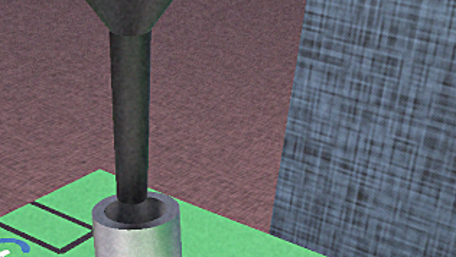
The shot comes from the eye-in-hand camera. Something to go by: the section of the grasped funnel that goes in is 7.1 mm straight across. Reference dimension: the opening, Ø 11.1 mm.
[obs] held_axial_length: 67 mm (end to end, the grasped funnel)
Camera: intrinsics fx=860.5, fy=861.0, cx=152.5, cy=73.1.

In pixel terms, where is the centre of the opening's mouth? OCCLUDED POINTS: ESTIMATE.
[135, 209]
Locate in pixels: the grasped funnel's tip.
[132, 195]
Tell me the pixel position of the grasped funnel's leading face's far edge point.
[131, 187]
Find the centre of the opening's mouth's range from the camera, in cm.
15.3 cm
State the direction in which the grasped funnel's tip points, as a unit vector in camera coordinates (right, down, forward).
[0.00, 0.91, 0.42]
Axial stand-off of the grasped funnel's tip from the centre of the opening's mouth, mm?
0.6 mm
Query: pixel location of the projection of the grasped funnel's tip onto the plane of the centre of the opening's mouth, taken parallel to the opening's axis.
[132, 198]
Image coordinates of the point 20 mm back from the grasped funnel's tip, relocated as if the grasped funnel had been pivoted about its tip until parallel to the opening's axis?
[125, 90]
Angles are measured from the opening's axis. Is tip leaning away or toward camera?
away
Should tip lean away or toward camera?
toward
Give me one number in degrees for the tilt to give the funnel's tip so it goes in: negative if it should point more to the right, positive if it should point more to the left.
-3°
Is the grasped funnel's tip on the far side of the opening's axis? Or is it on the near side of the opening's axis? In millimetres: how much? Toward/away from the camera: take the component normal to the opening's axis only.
4.6 mm to the far side
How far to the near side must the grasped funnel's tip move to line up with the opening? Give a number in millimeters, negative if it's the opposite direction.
4.6
